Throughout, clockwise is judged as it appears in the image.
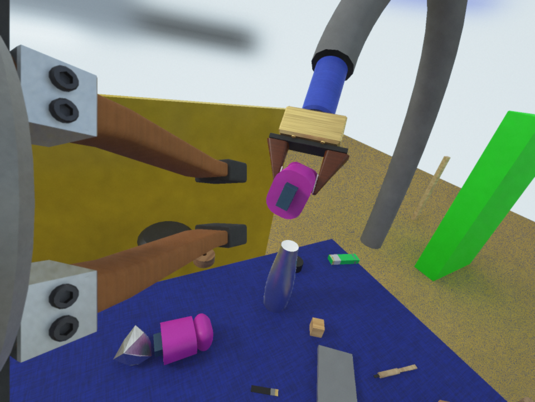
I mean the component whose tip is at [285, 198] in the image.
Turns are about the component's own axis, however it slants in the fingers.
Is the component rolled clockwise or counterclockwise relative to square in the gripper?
clockwise
